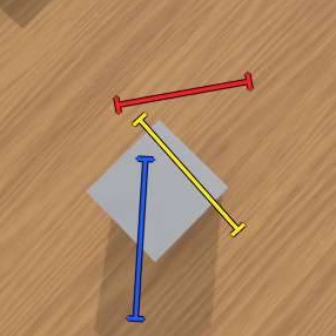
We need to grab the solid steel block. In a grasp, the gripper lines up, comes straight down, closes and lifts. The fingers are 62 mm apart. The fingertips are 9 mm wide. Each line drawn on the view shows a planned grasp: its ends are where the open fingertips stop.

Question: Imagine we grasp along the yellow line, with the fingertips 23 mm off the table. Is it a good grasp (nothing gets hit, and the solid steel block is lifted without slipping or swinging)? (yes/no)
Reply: yes
